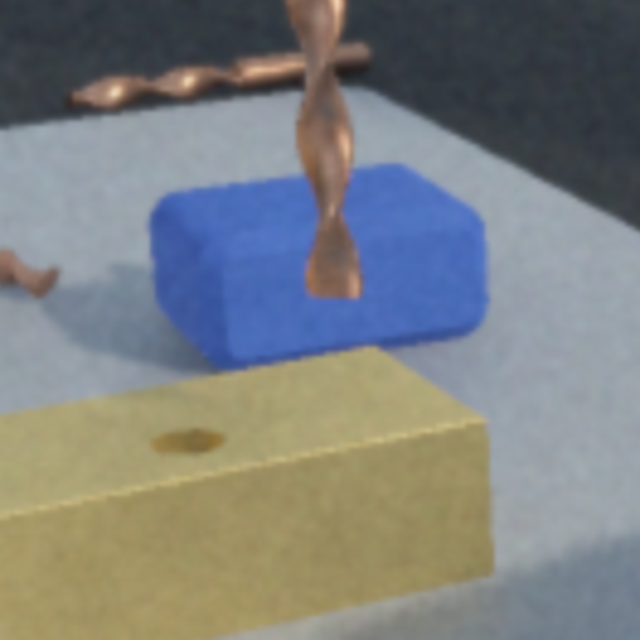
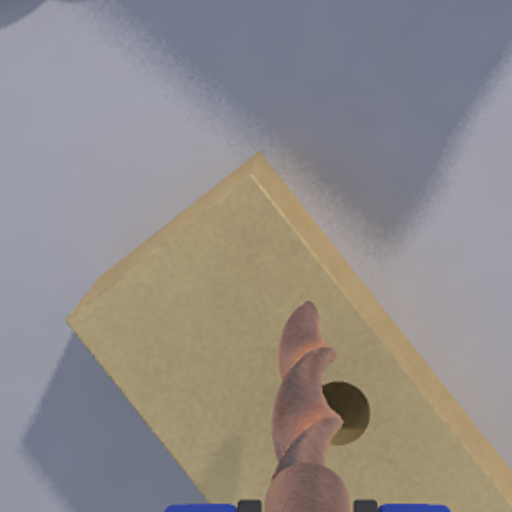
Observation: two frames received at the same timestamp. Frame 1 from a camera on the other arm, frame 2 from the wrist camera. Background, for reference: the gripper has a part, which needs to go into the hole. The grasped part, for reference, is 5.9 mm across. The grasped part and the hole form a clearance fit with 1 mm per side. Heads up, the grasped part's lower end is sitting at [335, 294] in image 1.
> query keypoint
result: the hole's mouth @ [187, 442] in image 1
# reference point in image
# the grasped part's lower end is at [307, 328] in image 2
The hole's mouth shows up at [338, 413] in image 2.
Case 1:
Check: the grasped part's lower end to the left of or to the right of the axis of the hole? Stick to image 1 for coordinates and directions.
right

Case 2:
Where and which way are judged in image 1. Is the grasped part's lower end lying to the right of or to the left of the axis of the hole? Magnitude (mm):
right, 17 mm
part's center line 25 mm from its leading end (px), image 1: [318, 54]
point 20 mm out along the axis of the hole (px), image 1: [170, 259]
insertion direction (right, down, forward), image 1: [0.03, 0.91, 0.41]
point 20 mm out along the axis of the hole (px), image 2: [344, 500]
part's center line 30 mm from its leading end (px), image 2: [307, 469]
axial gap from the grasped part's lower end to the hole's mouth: 16 mm
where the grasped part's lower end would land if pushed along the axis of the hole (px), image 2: [307, 284]
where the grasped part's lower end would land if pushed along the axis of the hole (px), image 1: [345, 435]

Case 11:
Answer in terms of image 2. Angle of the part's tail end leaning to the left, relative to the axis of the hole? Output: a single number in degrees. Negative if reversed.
0.0
